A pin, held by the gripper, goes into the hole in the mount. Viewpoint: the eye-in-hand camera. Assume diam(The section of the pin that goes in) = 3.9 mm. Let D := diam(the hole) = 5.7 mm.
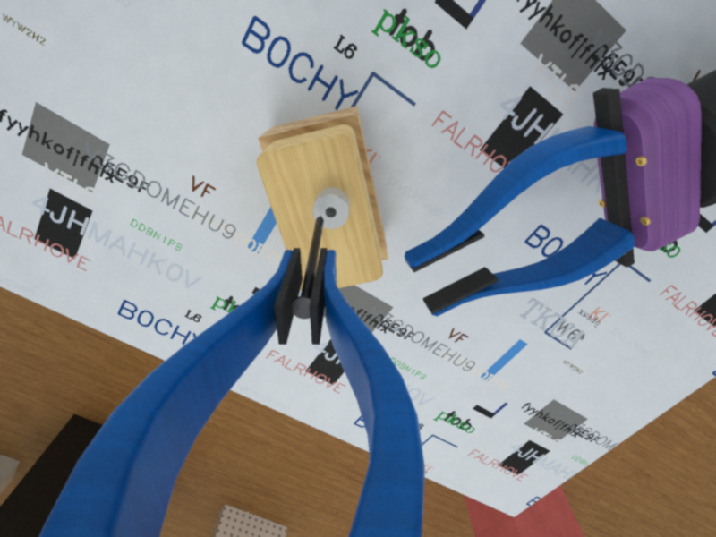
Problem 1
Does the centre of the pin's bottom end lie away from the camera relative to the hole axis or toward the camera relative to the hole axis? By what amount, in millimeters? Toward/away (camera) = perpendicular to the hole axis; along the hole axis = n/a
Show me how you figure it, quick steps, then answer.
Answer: Leading end at (320, 216), hole at (330, 212)
Gap along the axis ≈ 2.4 mm
Pushed straight in, it lands at (321, 214)
Its miss has a component of 4.0 px away from the camera
Scale that way ≈ 1.89 px/mm
Offset = 4.0 / 1.89 = 2.1 mm
Answer: away, 2.1 mm

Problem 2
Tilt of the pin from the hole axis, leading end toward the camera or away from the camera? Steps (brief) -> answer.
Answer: If it were straight, the pin would be seen about 21° from end-on
It's seen about 23° from end-on
Its tail end leans 23 - 21 = 2° away from the camera, so its leading end points toward the camera
Answer: toward

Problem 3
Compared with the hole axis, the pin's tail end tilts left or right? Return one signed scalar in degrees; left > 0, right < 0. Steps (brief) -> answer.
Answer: Leading end at (320, 216)
50 mm back along its center line: (311, 265)
If it were straight, that would be at (309, 261)
The difference has a component of 2.5 px right
At about 2.61 px/mm, that's 2.5 / 2.61 = 1.0 mm
Its tail end leans asin(1.0 / 50) = 1° that way, so its leading end points left
Answer: -1
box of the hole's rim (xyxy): [325, 207, 336, 217]
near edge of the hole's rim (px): (331, 207)
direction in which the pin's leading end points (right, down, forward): [-0.01, -0.51, 0.86]
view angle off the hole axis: 20°
